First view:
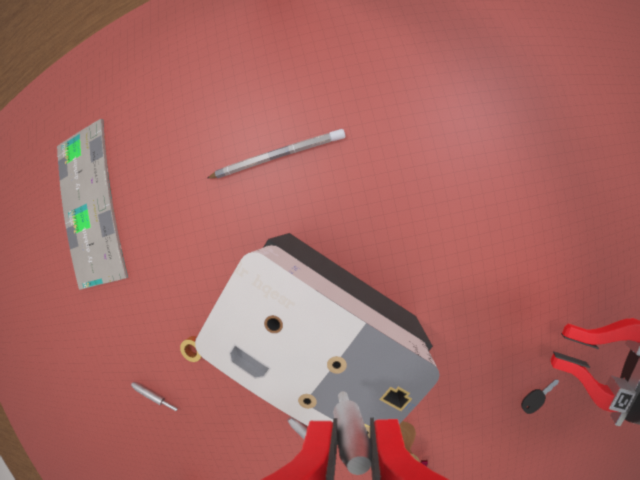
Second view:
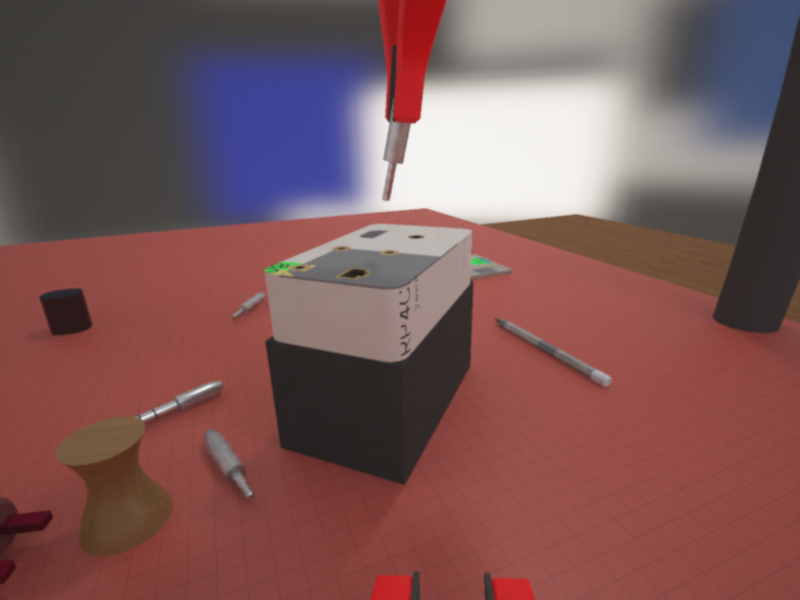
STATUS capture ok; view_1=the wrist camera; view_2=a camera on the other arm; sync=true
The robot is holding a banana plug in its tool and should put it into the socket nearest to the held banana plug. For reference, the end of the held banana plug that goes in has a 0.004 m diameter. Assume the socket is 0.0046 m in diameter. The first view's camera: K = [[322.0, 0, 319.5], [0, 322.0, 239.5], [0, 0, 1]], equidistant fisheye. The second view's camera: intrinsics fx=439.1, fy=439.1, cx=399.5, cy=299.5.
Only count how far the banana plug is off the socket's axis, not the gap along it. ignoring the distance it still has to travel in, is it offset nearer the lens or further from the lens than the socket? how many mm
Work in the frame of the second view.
nearer the lens, 4 mm
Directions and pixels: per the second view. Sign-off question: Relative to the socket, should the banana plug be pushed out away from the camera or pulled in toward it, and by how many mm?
Out away from the camera, 4 mm
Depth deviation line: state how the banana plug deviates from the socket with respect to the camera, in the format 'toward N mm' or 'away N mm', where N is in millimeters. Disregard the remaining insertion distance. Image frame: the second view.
toward 4 mm
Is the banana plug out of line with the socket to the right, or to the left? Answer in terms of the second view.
left
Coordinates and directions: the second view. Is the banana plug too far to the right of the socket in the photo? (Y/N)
N
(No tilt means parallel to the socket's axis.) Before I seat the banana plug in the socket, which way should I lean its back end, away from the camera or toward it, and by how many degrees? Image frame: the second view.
Away from the camera, by 5 degrees.
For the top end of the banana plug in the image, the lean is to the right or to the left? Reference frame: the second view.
right
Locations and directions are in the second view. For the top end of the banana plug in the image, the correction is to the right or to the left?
left
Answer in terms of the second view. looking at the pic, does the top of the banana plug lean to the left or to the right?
right
